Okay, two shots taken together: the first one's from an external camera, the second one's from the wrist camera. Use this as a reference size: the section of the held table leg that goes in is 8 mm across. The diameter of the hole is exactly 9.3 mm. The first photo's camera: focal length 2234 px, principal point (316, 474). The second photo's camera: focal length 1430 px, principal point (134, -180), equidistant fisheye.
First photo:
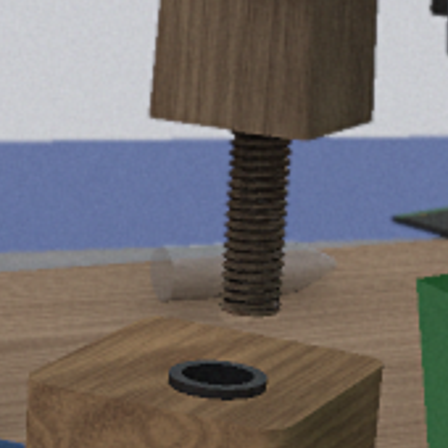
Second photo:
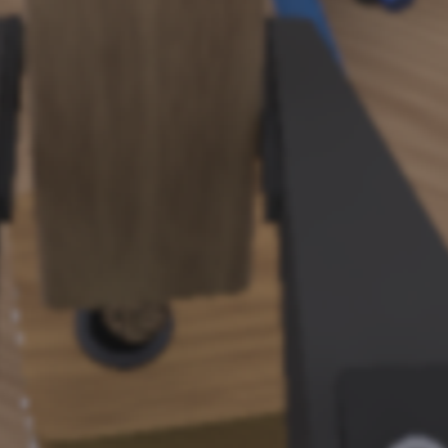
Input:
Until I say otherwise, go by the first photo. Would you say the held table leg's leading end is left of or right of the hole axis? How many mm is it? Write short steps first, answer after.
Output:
Bottom at (249, 309), hole at (218, 374)
Gap along the axis ≈ 8.7 mm
Pushed straight in, it lands at (244, 375)
Its miss has a component of 26.8 px right
Scale that way ≈ 7.9 px/mm
Offset = 26.8 / 7.9 = 3.4 mm
So: 3.4 mm right
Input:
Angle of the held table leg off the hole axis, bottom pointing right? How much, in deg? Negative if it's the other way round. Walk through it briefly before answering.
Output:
Bottom at (249, 309)
30 mm back along its center line: (266, 69)
If it were straight, that would be at (267, 70)
The difference has a component of 2.0 px left
At about 8.25 px/mm, that's 2.0 / 8.25 = 0.2 mm
Its rear end leans asin(0.2 / 30) = 0° that way
So: 0
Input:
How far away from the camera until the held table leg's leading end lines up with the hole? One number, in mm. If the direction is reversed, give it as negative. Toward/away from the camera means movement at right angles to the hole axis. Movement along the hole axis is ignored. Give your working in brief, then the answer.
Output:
The first photo: bottom at (249, 309), hole at (218, 374)
The second photo: bottom at (137, 312), hole at (123, 321)
Let g be the gap along the axis, d the offset away from the first photo's camera, and s the offset to the right in the first photo
s ≈ 3.4 mm
In the first photo it looks 8.4 mm out along the axis: 0.96 g + 0.29 d = 8.4
In the second photo it looks 1.8 mm across the axis (right is positive): 0.89 d + 0.45 s = 1.8
Solving: g = 8.7 mm, d = 0.3 mm
So: -0.3
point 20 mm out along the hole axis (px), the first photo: (229, 220)
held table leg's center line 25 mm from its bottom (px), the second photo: (137, 207)
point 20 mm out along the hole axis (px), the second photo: (118, 248)
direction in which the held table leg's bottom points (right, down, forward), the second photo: [0.00, 0.72, 0.70]
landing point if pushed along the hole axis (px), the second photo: (139, 341)
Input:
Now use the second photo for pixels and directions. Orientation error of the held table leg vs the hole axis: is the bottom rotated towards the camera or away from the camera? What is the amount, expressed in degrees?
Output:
1 degree towards
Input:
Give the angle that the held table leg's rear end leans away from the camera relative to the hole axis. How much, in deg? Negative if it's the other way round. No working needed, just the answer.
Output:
1
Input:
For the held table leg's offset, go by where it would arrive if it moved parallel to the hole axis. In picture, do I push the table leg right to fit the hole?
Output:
No
